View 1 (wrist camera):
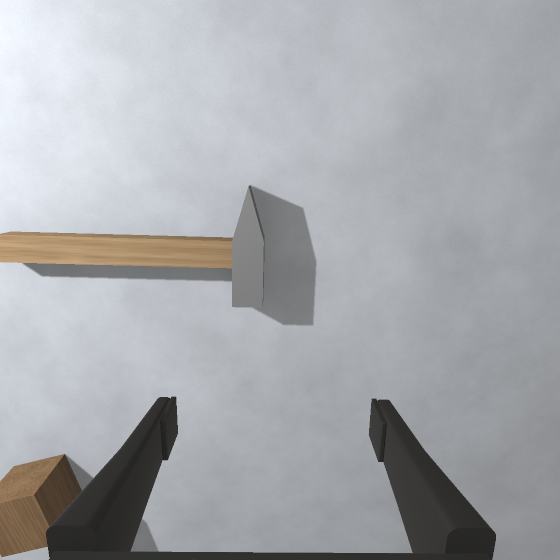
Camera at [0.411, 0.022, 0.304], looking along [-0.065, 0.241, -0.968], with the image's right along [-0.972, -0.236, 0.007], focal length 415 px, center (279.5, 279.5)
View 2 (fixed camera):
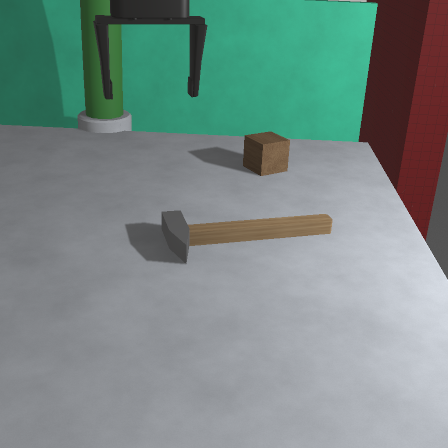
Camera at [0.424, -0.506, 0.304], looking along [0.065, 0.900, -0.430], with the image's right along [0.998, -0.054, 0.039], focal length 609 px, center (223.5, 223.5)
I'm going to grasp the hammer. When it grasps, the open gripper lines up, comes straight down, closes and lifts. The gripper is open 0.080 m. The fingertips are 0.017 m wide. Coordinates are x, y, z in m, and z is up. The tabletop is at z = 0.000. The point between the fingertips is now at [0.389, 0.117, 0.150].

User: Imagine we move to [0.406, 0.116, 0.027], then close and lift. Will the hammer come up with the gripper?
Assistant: No.

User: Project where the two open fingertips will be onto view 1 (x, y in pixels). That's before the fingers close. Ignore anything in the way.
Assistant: [195, 307] and [309, 309]

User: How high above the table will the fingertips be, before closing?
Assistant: 0.027 m
